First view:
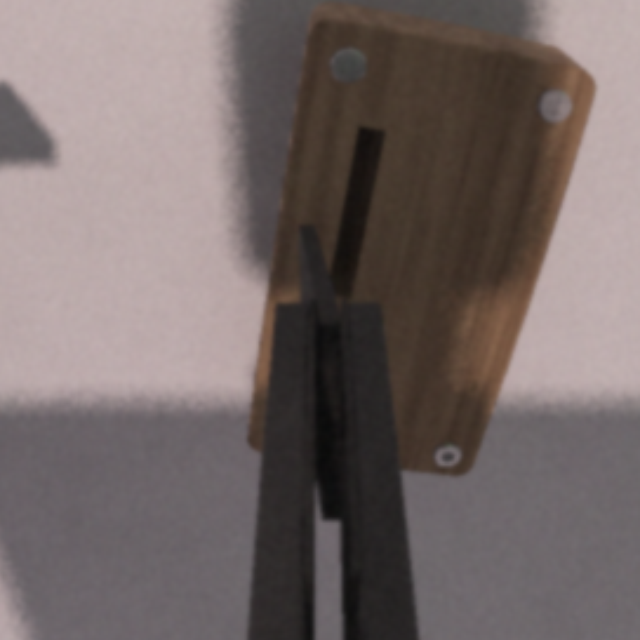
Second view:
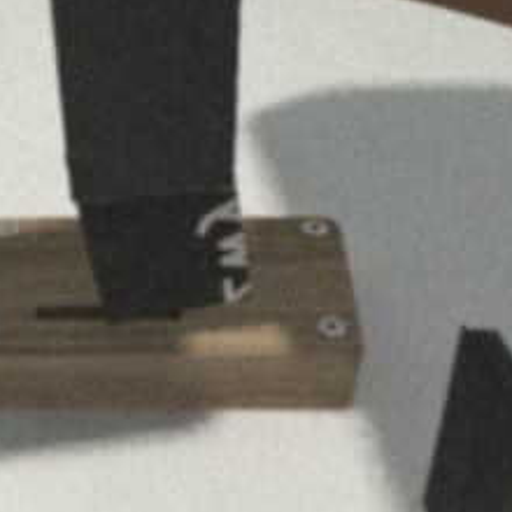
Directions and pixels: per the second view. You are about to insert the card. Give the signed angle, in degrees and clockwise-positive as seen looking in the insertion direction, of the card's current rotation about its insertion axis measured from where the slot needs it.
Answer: -9°
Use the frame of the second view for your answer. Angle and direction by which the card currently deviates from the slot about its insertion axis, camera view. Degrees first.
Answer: 9° counterclockwise
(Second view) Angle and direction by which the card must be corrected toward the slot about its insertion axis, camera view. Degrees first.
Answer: 9° clockwise
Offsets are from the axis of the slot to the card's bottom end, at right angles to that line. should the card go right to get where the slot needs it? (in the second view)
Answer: no
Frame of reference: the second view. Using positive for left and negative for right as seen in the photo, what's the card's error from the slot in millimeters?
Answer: -12 mm
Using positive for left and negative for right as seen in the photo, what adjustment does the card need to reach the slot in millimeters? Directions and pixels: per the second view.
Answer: +12 mm
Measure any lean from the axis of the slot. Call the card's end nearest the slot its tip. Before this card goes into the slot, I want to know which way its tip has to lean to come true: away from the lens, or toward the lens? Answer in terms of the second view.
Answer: Away from the lens
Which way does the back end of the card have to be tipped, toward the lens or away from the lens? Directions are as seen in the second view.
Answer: Toward the lens
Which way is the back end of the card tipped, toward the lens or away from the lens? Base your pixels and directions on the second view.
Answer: Away from the lens
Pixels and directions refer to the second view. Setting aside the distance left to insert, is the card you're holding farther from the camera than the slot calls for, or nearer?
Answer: Nearer
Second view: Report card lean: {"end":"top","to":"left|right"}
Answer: {"end":"top","to":"left"}
